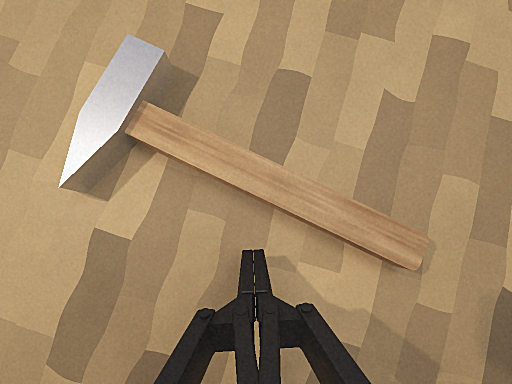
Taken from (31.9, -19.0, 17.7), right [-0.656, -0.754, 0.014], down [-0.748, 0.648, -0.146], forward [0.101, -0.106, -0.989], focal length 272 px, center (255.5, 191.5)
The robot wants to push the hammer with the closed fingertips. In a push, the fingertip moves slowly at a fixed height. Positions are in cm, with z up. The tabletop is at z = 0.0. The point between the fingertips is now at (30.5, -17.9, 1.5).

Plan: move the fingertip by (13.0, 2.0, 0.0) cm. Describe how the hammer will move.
It slides, and turns clockwise by about 30° (seen from above).

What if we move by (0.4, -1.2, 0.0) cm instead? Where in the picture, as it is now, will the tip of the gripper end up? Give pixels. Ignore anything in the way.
(264, 244)

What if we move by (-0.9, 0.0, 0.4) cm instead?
(263, 276)
